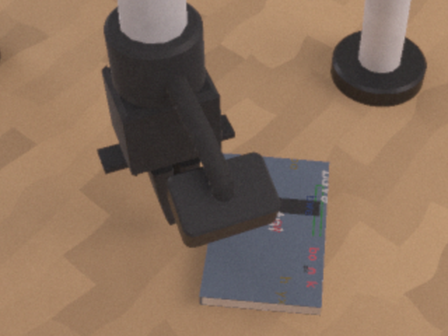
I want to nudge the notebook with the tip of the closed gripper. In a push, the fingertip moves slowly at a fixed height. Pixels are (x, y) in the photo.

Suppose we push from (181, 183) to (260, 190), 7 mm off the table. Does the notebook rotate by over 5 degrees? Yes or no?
Yes
